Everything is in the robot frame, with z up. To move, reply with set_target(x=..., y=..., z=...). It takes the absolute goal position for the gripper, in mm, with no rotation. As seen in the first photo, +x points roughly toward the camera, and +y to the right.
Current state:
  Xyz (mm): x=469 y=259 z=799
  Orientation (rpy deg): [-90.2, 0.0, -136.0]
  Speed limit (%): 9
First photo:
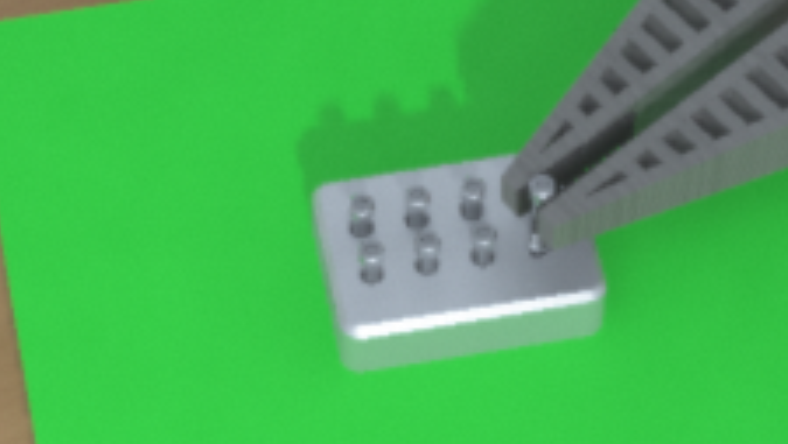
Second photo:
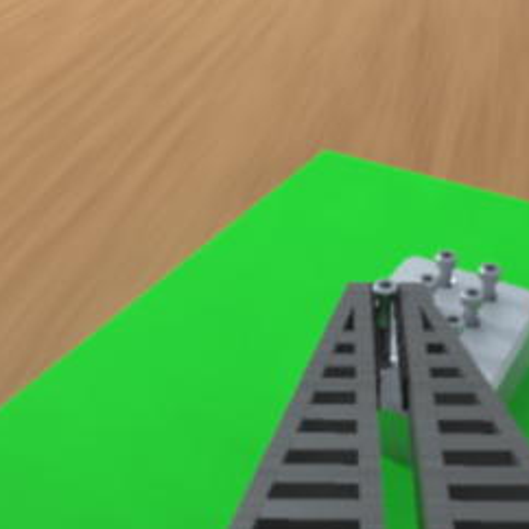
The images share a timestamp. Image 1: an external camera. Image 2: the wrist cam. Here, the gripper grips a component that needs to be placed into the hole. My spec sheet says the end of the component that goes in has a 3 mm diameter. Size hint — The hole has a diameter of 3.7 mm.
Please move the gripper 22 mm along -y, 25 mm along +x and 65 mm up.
set_target(x=494, y=237, z=864)
